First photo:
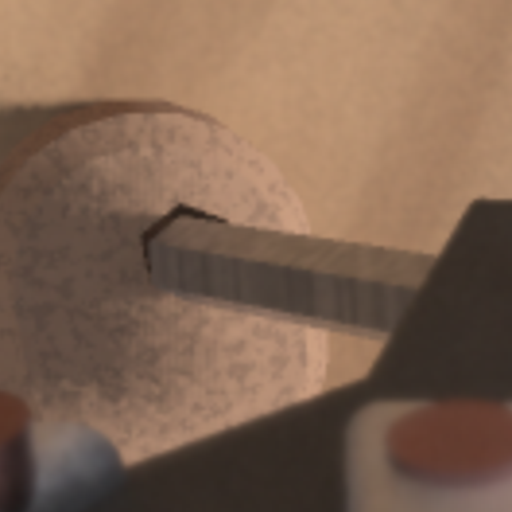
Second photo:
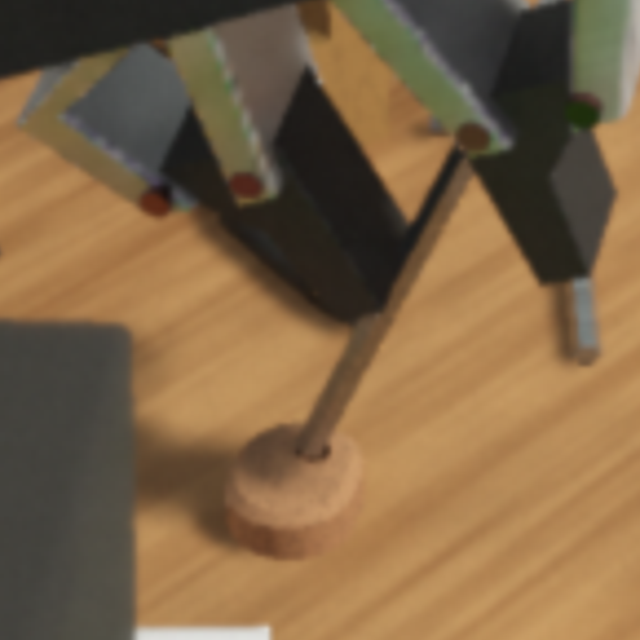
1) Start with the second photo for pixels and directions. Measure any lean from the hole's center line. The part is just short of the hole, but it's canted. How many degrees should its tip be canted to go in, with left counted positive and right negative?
-23°

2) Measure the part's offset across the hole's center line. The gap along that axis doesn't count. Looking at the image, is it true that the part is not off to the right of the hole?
Yes

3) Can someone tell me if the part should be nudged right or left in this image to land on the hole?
It should be nudged right.

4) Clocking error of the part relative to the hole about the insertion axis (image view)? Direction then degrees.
CW 6 deg

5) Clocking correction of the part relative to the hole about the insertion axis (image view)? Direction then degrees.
CCW 6 deg

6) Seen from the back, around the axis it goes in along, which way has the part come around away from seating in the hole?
Clockwise

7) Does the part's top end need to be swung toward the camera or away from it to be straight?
The top end needs to be swung away from the camera.
